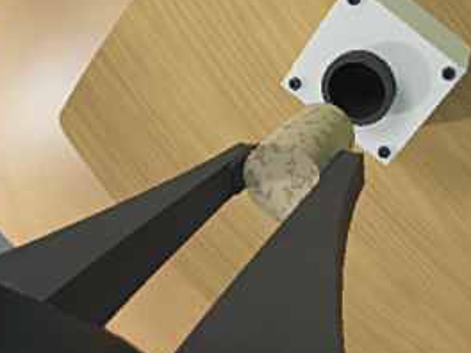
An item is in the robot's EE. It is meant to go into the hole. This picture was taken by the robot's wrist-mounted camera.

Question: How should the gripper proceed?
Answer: It's lined up and straight, so slide it straight in.
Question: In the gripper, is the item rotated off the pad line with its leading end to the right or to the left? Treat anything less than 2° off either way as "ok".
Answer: ok
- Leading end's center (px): (324, 132)
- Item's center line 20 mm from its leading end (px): (305, 158)
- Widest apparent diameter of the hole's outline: 60 px
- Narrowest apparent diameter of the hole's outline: 54 px
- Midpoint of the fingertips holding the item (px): (301, 160)
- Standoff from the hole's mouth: 44 mm
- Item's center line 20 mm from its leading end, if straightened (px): (305, 158)
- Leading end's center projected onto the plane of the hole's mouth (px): (356, 91)
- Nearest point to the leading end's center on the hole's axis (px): (324, 132)
